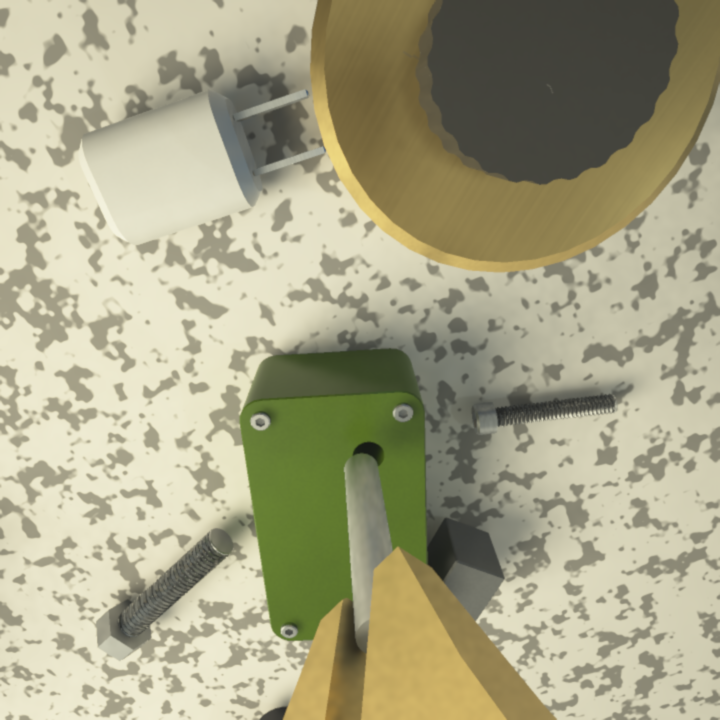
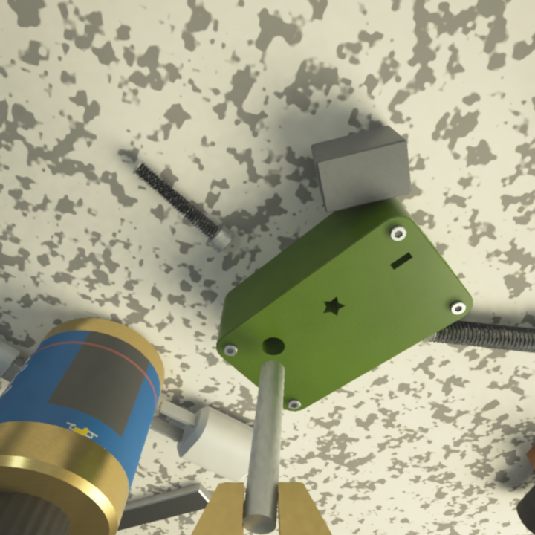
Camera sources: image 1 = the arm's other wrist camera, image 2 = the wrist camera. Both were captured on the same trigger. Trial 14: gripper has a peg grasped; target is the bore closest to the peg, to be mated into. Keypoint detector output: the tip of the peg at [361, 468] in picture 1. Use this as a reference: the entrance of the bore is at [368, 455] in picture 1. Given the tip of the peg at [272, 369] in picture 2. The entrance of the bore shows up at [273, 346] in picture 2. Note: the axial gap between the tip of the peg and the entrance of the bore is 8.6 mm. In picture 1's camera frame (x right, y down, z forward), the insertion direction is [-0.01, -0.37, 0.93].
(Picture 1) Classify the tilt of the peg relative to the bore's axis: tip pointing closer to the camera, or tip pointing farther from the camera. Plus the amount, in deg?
Farther, 2°
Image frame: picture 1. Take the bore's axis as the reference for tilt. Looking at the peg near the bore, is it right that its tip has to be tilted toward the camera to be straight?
Yes
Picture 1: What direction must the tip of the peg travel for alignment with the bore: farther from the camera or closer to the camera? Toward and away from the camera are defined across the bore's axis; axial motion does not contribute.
Farther
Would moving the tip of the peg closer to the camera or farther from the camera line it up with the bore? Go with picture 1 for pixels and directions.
Farther
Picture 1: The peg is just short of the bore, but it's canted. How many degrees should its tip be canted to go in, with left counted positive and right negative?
-2°
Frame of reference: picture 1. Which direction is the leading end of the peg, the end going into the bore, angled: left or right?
left
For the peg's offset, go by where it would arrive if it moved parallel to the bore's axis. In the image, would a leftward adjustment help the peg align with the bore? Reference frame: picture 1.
No
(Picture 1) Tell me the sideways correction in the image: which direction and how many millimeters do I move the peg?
Right, 2.0 mm
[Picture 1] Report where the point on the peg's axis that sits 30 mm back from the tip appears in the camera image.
[371, 550]
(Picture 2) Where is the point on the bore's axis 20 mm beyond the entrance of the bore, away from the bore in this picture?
[272, 389]
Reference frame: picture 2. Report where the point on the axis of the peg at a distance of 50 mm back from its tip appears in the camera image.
[259, 521]
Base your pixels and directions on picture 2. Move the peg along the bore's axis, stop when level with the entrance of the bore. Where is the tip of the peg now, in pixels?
[272, 352]
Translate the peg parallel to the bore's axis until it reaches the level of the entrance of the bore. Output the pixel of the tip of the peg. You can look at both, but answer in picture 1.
[360, 449]
